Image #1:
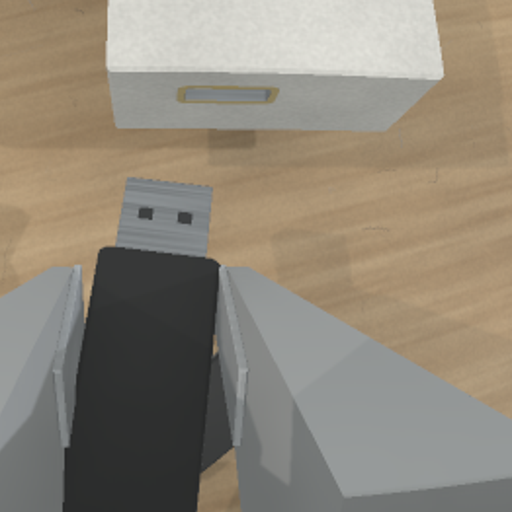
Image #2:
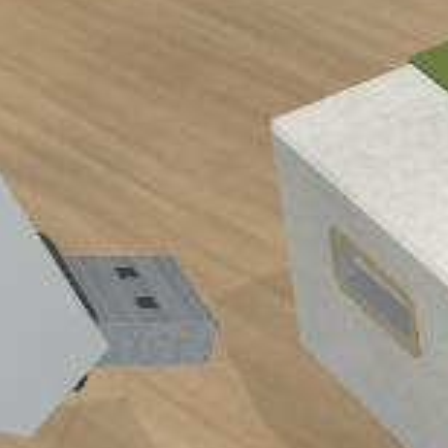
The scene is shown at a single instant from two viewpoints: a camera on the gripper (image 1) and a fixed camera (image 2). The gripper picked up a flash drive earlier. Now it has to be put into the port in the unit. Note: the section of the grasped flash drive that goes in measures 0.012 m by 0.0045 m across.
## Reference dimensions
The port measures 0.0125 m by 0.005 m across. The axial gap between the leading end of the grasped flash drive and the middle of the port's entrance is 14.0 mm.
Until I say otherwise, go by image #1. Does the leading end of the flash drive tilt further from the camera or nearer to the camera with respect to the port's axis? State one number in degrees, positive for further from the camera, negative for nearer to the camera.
21

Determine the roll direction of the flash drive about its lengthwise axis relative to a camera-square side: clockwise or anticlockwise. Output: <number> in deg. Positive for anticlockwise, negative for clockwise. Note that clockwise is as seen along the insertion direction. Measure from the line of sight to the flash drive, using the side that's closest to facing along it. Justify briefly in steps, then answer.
Across its leading end, its midline runs from [127, 184] to [211, 194]
Square to the camera, that would run from [127, 183] to [211, 195]
So it's rolled about 2° anticlockwise
Answer: 2

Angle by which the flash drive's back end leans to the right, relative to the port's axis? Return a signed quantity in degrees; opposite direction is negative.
-6

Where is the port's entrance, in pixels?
[227, 95]

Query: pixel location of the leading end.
[169, 189]

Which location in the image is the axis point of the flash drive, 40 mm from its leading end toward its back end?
[131, 474]

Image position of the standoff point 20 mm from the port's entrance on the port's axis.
[231, 230]

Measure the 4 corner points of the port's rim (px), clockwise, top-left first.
[185, 88], [272, 89], [266, 101], [184, 100]

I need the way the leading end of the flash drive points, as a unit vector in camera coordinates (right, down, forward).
[0.11, -0.85, 0.52]

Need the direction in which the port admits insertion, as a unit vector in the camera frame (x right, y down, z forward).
[-0.01, -0.98, 0.19]

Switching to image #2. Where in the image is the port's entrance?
[373, 290]

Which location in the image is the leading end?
[190, 308]

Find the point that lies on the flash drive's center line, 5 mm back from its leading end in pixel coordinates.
[139, 309]

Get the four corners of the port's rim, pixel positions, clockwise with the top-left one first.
[335, 235], [408, 302], [413, 347], [340, 279]

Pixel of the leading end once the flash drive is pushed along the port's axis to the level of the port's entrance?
[325, 252]

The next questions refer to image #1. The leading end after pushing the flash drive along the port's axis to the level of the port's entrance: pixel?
[168, 96]
